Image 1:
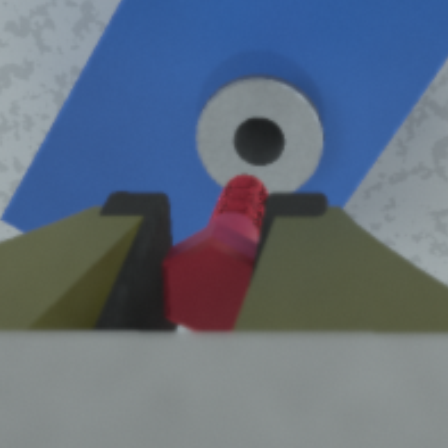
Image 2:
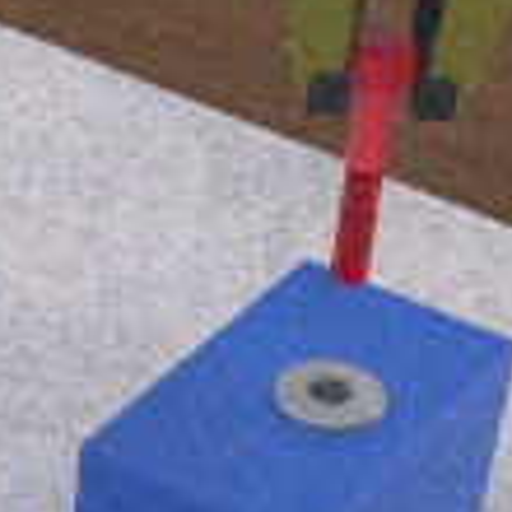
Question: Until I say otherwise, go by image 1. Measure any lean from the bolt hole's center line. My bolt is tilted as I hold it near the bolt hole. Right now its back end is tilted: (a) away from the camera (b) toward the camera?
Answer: b
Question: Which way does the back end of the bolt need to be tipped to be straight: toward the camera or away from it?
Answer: The back end needs to be tipped away from the camera.
